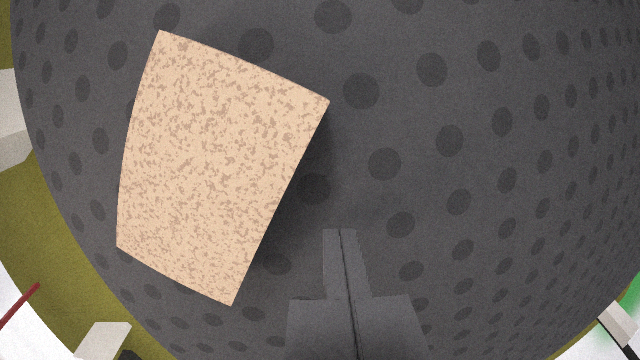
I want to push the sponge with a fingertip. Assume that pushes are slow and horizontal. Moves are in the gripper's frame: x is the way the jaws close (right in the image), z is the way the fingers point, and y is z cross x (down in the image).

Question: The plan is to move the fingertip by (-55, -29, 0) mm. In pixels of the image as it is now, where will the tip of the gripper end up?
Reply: (215, 181)

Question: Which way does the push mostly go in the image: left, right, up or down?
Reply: left

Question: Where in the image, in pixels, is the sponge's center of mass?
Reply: (202, 178)

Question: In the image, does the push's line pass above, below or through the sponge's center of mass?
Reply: Through it

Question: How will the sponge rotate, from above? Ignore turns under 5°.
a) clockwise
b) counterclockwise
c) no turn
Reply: c
